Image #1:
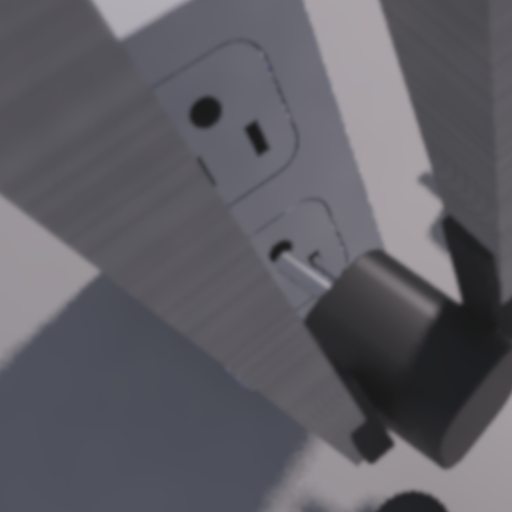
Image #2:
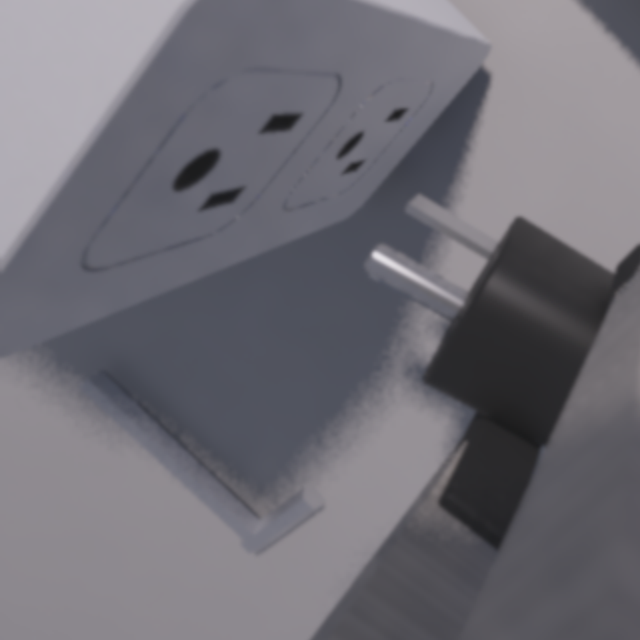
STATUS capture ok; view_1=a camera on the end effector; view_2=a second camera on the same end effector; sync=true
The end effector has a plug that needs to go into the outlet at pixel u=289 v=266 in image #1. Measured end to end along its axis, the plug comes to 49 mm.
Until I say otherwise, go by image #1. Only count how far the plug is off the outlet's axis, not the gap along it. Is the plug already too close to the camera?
Yes
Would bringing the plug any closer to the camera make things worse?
Yes
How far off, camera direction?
18.4 mm too close to the camera.
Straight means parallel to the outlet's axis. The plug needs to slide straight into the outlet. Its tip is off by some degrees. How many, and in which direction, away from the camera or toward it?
7.4 degrees, toward the camera.
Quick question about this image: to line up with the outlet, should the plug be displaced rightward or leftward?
It should be displaced rightward.
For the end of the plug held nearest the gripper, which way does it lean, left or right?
right
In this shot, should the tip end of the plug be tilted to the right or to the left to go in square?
It should be tilted to the right.
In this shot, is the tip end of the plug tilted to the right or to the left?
It's tilted to the left.
